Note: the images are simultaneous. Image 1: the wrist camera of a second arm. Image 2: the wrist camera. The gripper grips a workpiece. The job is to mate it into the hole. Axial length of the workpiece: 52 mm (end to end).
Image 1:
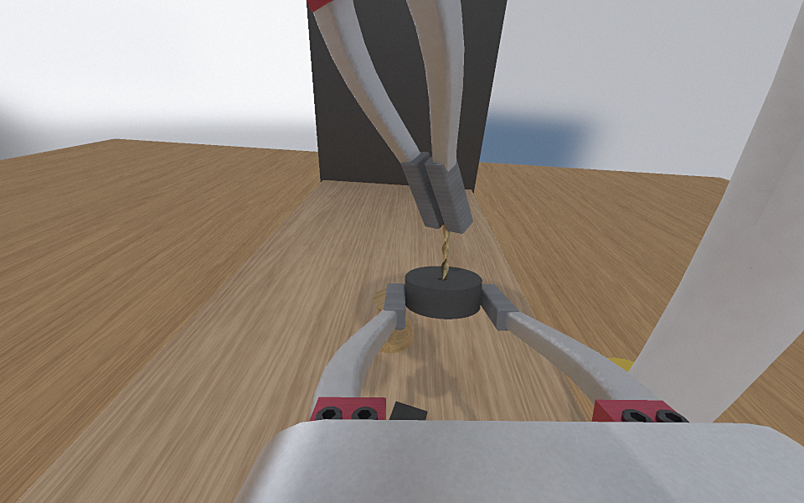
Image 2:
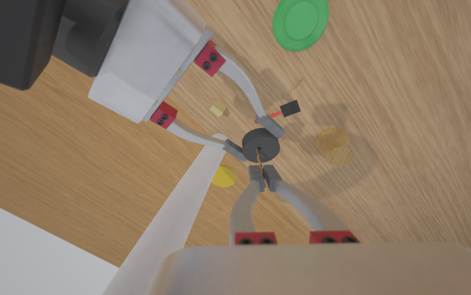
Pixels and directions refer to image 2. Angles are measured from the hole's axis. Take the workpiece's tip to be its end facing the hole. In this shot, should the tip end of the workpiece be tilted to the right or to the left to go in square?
It should be tilted to the left.

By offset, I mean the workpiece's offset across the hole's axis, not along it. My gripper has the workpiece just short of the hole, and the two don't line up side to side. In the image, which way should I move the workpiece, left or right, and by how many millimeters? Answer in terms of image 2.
Right, 1 mm

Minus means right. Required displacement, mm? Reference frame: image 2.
-1 mm
